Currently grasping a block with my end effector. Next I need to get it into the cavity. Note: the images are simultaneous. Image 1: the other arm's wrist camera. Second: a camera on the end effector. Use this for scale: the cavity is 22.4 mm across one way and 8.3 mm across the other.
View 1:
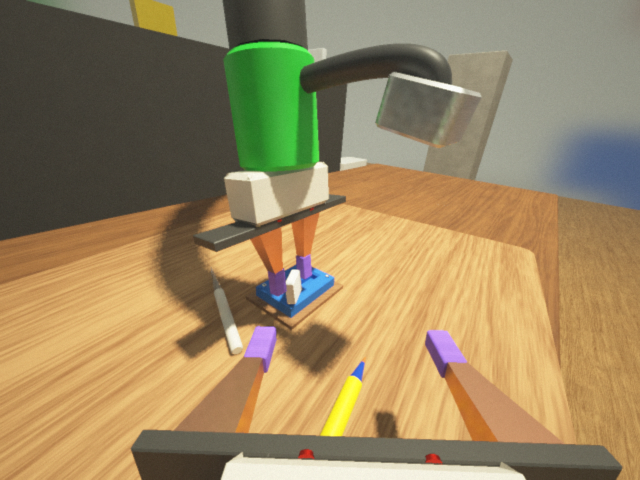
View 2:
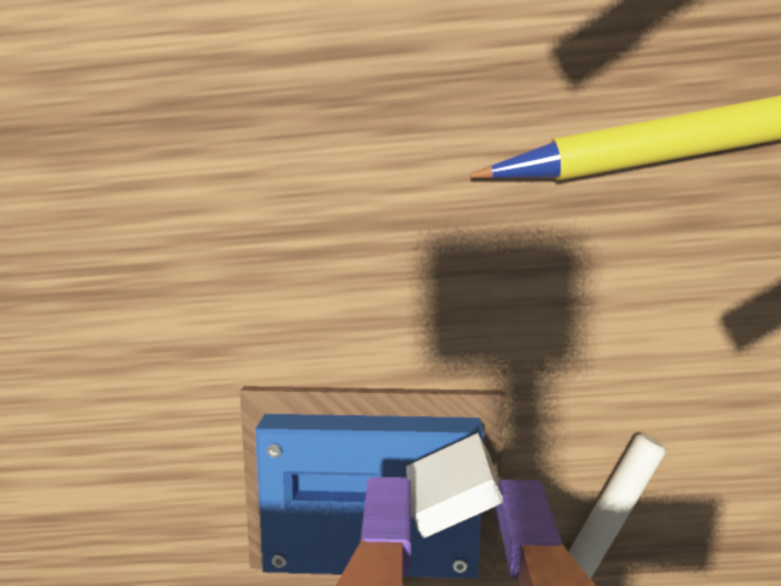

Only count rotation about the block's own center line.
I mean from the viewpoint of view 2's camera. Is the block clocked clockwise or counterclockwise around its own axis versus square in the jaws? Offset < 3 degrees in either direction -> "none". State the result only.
Counterclockwise
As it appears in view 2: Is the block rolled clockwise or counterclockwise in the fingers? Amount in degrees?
28 degrees counterclockwise
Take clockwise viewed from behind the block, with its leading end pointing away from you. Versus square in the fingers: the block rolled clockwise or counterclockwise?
Counterclockwise
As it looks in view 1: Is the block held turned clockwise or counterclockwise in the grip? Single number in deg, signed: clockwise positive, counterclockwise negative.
-28
